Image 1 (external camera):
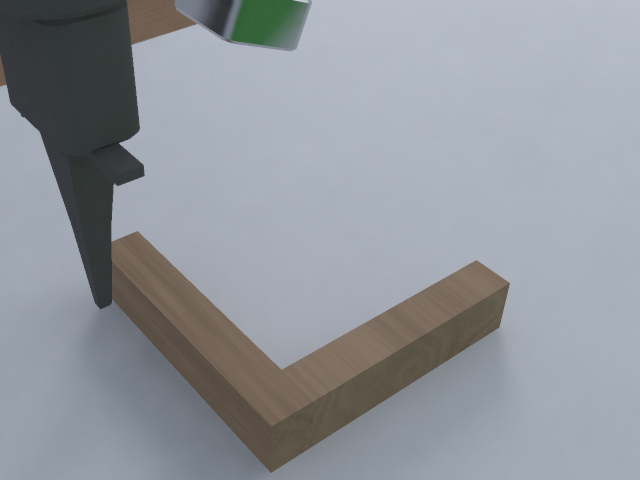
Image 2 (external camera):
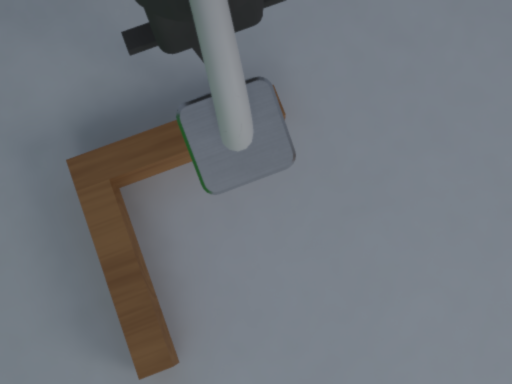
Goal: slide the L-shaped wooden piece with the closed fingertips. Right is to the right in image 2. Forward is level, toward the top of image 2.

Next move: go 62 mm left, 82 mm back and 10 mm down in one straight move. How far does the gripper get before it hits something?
About 24 mm
